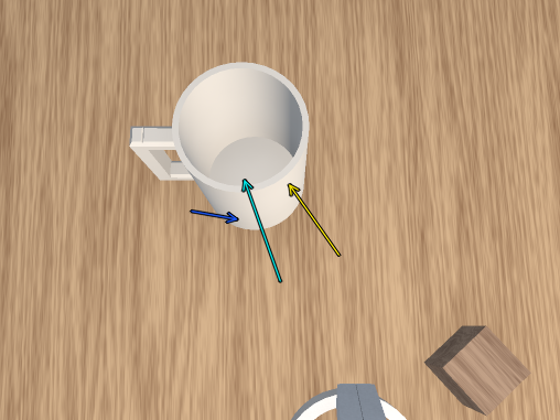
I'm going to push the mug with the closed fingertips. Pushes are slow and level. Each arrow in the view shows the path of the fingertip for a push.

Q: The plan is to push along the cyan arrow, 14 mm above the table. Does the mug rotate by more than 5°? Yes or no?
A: No

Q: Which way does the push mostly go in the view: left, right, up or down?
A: up

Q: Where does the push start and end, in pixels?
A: From [280, 281] to [244, 180]
